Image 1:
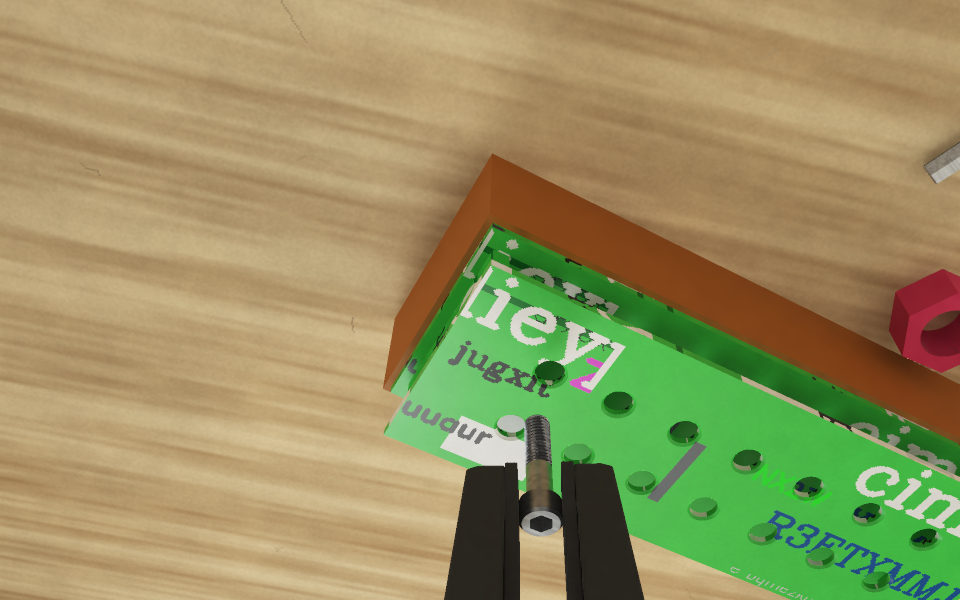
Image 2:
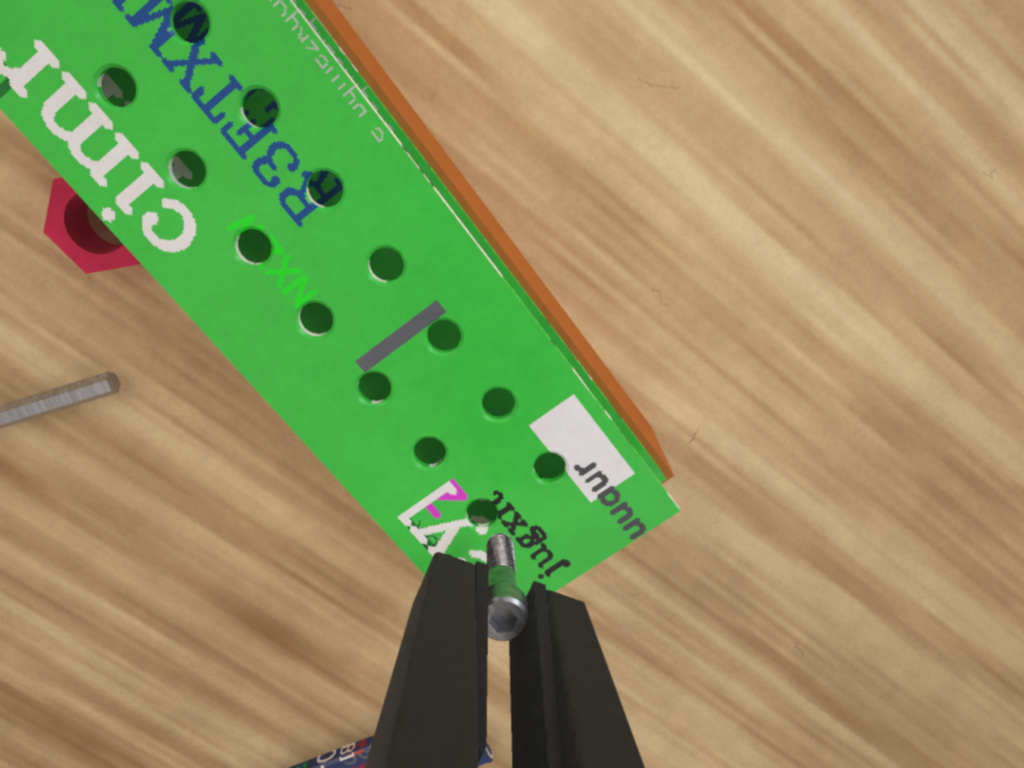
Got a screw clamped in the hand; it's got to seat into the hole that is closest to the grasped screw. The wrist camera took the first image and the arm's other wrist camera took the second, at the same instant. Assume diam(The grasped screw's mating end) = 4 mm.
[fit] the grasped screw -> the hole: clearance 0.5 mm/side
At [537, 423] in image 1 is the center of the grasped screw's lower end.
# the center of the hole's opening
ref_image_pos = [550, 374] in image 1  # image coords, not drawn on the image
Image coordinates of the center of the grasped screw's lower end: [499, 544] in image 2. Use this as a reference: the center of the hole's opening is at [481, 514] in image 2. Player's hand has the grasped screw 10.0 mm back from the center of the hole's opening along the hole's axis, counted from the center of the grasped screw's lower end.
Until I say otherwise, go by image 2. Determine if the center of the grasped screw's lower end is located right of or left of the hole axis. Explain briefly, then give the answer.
Tip at [499, 544], hole at [481, 514]
Gap along the axis ≈ 10.0 mm
Pushed straight in, it lands at [499, 511]
Its miss has a component of 17.6 px right
Scale that way ≈ 6.47 px/mm
Offset = 17.6 / 6.47 = 2.7 mm
So: Right
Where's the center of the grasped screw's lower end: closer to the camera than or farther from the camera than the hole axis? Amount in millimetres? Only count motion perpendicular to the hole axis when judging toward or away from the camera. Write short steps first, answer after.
Image 2: tip at [499, 544], hole at [481, 514]
Image 1: tip at [537, 423], hole at [550, 374]
Let g be the gap along the axis, d the offset away from image 2's camera, and s the offset to the right in image 2
s ≈ 2.7 mm
In image 2 it looks 4.2 mm out along the axis: 0.47 g + 0.88 d - 0.02 s = 4.2
In image 1 it looks 7.3 mm out along the axis: 0.62 g - 0.74 d + 0.27 s = 7.3
Solving: g = 10.0 mm, d = -0.5 mm
So: Closer, 0.5 mm
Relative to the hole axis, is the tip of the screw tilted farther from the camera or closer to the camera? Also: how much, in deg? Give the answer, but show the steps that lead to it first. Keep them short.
Tip at [499, 544]
10 mm back along its center line: [501, 580]
If it were straight, that would be at [500, 583]
The difference has a component of 3.6 px closer to the camera
At about 6.56 px/mm, that's 3.6 / 6.56 = 0.5 mm
Its back end leans asin(0.5 / 10) = 3° that way, so its tip points farther from the camera
So: Farther, 3°
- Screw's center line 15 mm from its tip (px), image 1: [540, 497]
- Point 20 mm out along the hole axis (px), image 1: [554, 460]
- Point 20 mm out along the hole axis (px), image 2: [479, 587]
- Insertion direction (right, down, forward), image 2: [-0.01, -0.33, 0.94]
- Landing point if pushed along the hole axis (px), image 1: [535, 382]
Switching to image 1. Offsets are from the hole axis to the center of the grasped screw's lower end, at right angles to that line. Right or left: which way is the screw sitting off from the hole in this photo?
left
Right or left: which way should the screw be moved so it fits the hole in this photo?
right
